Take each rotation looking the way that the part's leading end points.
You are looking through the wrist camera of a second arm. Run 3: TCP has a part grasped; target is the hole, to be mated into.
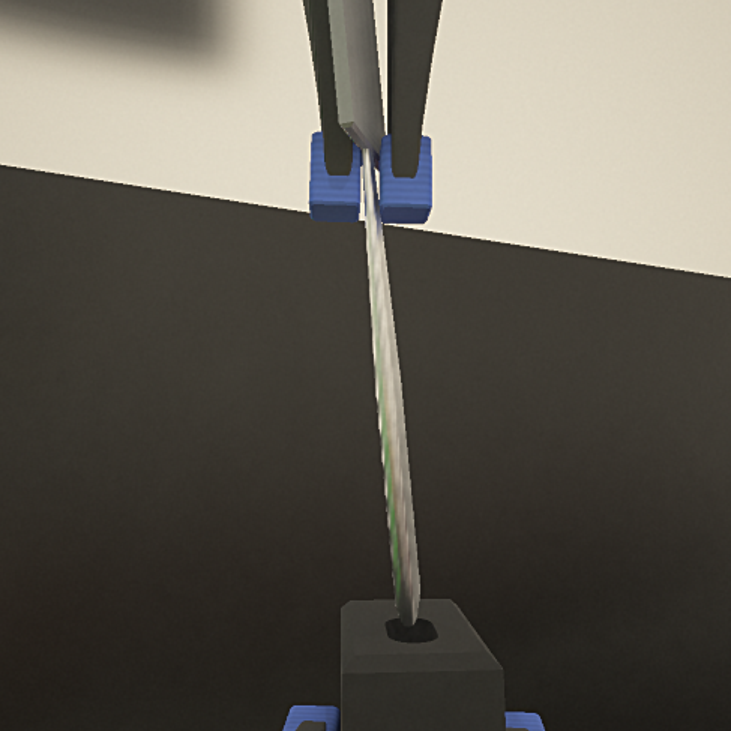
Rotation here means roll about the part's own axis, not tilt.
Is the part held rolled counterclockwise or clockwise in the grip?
Clockwise
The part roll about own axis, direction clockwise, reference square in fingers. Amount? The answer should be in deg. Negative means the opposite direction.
+15
